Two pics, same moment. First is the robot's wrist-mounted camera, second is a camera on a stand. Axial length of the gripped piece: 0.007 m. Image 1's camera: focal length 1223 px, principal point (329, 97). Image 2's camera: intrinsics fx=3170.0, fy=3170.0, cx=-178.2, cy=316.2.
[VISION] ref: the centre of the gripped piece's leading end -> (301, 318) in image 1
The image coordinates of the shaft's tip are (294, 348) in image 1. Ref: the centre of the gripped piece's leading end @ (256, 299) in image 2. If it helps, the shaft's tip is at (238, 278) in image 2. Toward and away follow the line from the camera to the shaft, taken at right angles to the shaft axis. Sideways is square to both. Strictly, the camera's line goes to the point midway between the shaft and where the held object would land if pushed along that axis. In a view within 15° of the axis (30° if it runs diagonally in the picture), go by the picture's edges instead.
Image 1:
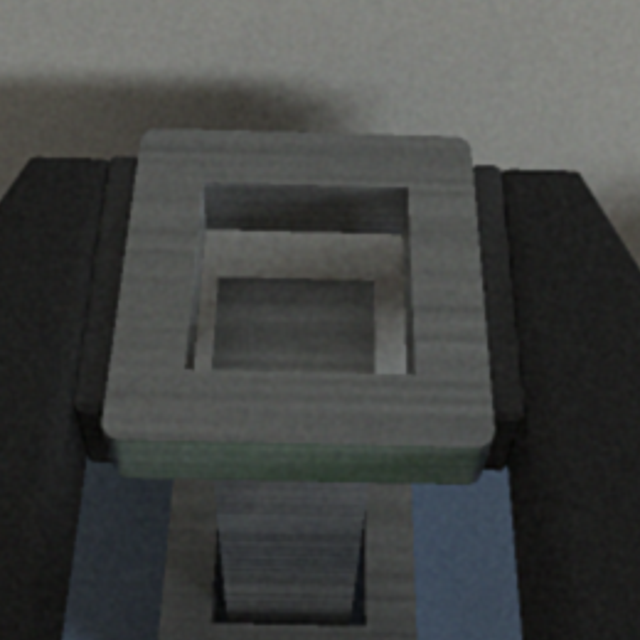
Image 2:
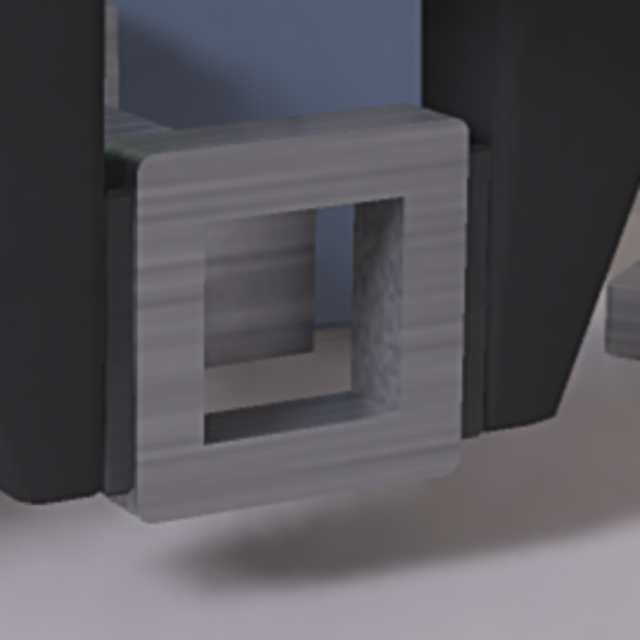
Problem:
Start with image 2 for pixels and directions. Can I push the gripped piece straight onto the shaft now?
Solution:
Yes. It's lined up and straight, so guide it straight on.

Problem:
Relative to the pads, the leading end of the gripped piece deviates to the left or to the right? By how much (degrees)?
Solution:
0°

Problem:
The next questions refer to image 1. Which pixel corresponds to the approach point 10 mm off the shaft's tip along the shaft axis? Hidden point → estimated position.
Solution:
(295, 285)

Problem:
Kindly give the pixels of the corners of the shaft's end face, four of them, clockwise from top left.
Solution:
(218, 276), (374, 280), (376, 426), (207, 422)

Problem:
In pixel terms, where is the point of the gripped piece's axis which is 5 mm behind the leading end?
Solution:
(302, 286)

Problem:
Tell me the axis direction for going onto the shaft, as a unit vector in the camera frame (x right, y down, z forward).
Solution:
[-0.03, 0.64, 0.77]

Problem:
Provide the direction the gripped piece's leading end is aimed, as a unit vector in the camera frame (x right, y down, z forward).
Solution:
[-0.03, 0.64, 0.77]

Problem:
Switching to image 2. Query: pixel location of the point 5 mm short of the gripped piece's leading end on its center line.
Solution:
(290, 314)

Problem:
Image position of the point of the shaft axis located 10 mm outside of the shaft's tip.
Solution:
(306, 307)

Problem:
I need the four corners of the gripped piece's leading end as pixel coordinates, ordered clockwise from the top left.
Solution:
(92, 138), (417, 100), (409, 448), (94, 500)

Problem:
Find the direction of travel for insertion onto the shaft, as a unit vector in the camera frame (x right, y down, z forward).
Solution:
[-0.38, -0.23, 0.89]

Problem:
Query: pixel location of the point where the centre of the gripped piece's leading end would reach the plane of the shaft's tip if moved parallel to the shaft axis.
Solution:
(232, 288)

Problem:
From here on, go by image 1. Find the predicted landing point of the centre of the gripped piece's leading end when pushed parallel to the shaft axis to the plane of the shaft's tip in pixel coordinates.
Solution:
(301, 340)

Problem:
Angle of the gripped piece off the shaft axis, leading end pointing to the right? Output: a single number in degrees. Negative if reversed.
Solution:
0

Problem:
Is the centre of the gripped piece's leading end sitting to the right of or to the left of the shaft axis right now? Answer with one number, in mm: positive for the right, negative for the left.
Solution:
+1
